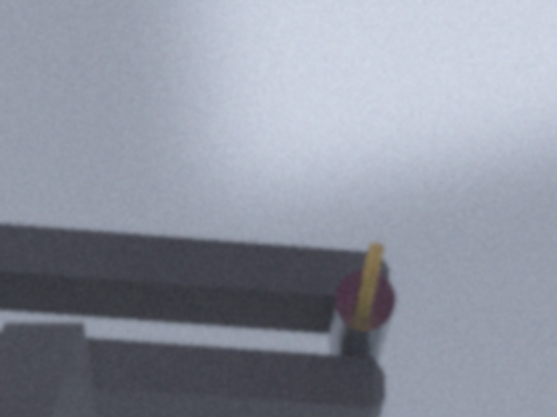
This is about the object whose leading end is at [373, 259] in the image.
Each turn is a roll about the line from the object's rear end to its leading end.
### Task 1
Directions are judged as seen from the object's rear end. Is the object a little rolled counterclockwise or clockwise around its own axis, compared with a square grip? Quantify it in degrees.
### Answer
Counterclockwise, 9°

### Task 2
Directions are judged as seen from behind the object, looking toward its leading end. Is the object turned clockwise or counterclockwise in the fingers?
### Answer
Counterclockwise

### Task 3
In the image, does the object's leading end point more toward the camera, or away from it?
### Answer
Toward

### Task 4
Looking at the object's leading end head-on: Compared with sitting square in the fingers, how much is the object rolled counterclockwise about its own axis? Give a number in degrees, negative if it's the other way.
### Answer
-9
